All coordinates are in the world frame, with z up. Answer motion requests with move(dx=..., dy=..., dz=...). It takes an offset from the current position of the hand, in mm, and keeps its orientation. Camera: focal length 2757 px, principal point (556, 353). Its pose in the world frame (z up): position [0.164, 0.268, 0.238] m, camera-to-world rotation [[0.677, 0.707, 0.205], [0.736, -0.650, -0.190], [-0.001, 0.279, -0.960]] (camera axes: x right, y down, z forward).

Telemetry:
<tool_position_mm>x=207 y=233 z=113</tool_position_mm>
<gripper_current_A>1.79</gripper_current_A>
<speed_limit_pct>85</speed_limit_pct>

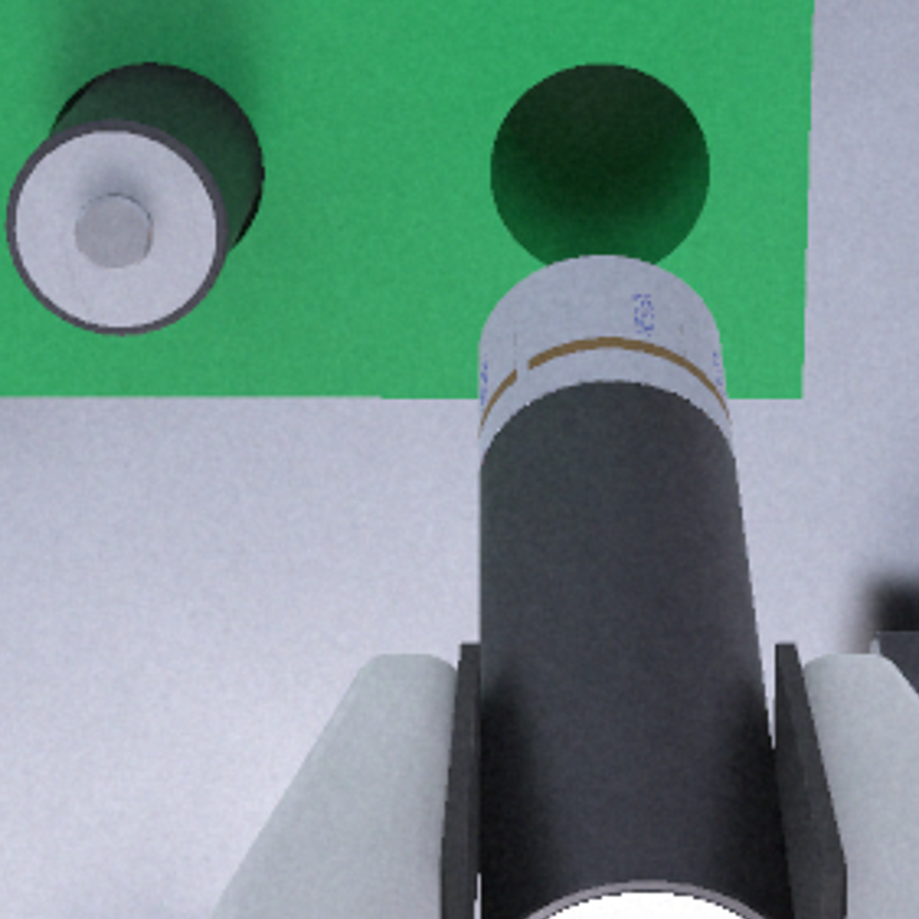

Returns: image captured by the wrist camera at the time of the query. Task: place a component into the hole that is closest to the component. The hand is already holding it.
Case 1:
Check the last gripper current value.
1.79 A
